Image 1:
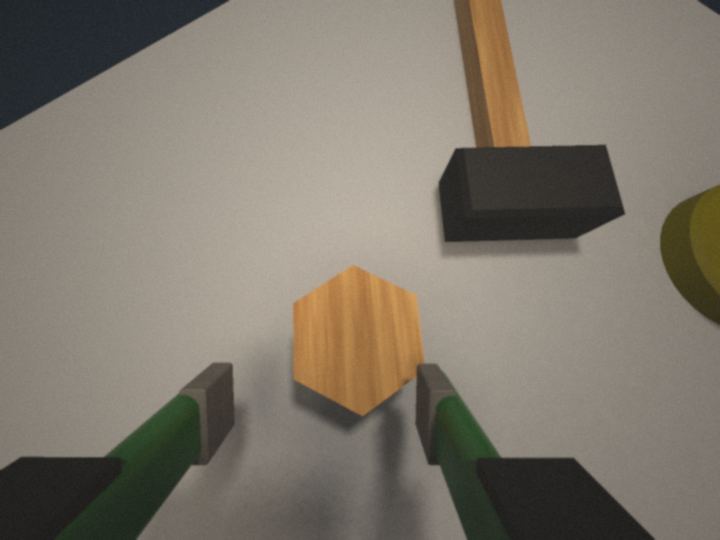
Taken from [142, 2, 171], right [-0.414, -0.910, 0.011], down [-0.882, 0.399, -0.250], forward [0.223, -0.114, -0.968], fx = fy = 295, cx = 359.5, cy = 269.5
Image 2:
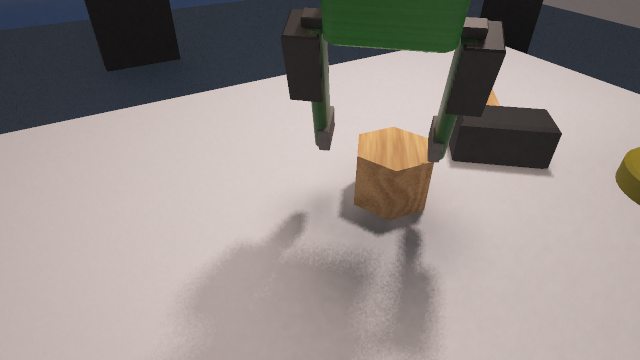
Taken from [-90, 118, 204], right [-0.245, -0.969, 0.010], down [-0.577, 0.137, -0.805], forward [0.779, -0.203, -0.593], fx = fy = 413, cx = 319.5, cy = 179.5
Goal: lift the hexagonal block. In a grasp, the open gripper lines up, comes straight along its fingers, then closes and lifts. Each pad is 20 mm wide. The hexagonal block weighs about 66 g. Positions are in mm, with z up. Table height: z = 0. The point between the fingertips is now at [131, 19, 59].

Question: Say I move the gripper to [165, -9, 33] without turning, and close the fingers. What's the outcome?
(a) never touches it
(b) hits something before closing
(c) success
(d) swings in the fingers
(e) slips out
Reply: c

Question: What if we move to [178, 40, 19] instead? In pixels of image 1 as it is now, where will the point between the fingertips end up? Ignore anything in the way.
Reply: [260, 311]

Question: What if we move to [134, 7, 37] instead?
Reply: [354, 367]

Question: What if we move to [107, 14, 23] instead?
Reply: [363, 429]
